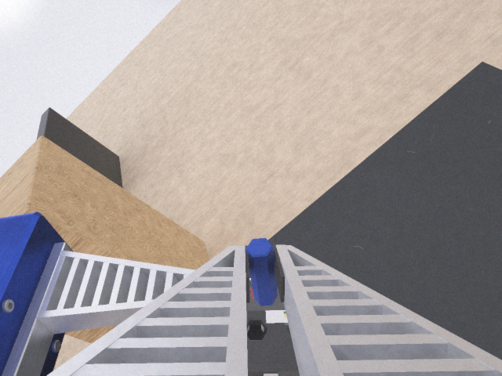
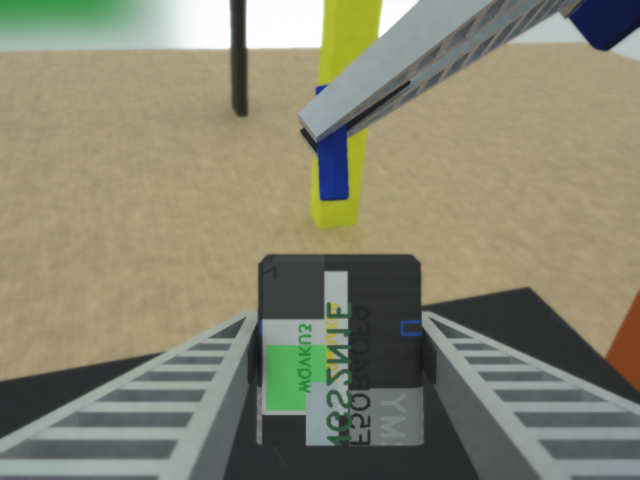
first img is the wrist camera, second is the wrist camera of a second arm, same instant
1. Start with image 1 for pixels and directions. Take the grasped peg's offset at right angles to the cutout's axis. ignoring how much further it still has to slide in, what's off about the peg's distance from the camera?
it's too far
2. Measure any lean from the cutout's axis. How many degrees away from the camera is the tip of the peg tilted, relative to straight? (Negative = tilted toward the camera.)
-1.8°
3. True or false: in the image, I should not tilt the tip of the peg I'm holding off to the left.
False
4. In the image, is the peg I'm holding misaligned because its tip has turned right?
Yes
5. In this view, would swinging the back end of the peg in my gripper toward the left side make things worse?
Yes
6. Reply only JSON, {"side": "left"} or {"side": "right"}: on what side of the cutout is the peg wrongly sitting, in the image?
{"side": "right"}
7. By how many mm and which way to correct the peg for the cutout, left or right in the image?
2.7 mm left
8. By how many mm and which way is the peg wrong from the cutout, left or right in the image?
2.7 mm right
